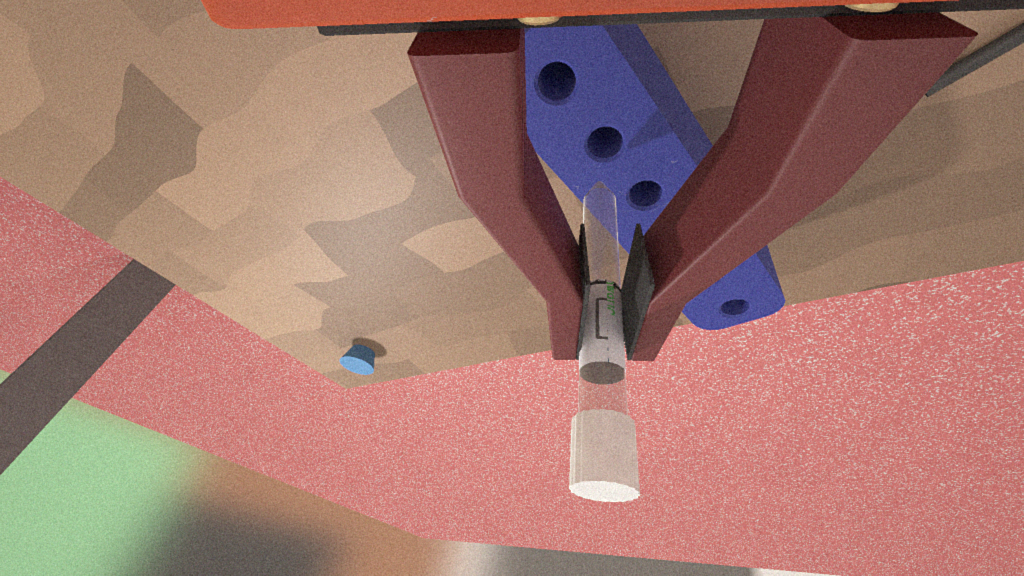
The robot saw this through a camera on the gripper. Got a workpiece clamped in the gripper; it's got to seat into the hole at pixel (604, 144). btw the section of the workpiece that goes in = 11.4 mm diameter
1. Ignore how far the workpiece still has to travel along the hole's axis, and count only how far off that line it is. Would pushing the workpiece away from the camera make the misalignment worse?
Yes
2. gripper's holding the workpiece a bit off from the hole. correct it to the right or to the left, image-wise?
to the right
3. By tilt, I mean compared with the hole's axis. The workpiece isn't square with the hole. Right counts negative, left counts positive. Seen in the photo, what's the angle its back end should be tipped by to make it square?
3°
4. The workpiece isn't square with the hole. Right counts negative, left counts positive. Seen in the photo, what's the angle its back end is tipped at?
-3°
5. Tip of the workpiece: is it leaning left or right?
Left.
